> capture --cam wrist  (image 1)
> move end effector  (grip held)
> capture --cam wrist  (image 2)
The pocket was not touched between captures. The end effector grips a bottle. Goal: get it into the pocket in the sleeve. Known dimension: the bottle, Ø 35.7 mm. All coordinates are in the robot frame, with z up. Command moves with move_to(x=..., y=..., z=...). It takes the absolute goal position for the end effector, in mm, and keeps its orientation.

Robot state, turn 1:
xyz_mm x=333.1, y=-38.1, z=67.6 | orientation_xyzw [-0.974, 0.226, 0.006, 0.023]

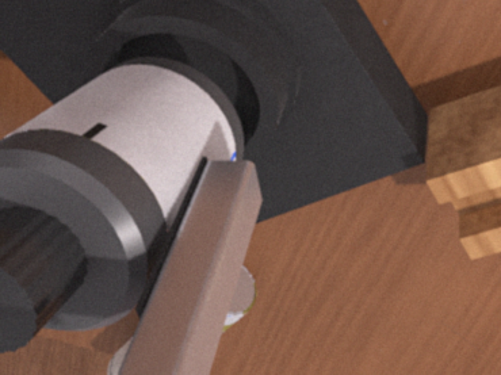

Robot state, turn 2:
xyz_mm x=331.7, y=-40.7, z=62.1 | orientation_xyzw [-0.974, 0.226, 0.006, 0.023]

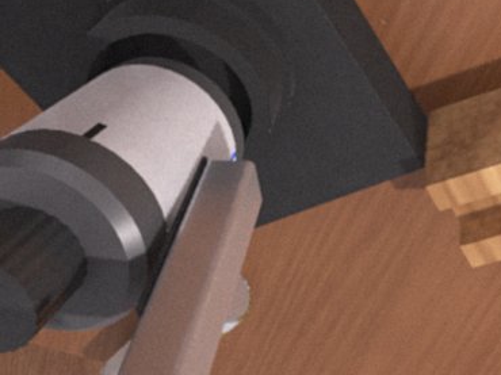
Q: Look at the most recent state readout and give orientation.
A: [-0.974, 0.226, 0.006, 0.023]

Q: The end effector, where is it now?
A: x=331.7, y=-40.7, z=62.1
